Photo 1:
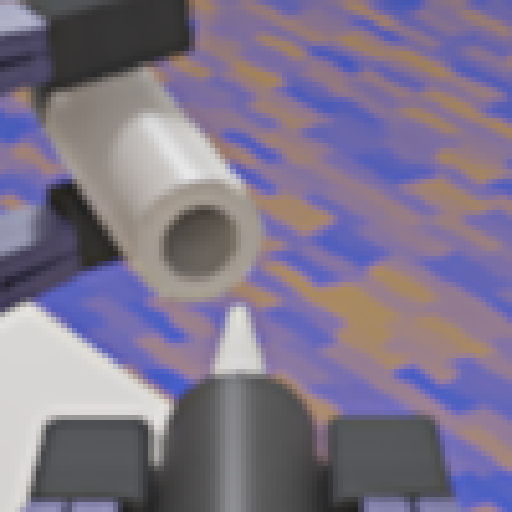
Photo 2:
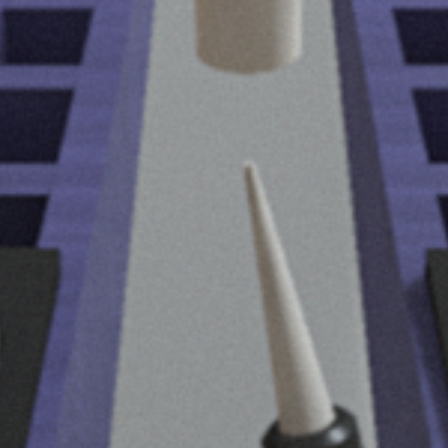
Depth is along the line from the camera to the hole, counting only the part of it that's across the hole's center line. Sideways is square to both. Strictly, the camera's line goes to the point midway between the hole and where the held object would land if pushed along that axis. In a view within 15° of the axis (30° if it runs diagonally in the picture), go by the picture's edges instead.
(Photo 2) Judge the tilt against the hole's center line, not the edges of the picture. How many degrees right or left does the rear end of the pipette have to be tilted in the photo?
11.8° left.
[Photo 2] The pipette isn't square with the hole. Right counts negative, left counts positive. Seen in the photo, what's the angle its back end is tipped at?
-11.8°
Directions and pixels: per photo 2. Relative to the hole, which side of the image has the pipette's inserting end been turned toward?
Left
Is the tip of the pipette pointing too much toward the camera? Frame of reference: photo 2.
No
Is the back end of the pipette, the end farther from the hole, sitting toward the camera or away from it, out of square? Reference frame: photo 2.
Toward the camera
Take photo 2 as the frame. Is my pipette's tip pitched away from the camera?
Yes.
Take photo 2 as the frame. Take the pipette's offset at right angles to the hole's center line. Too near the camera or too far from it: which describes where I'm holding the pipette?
Too near the camera.
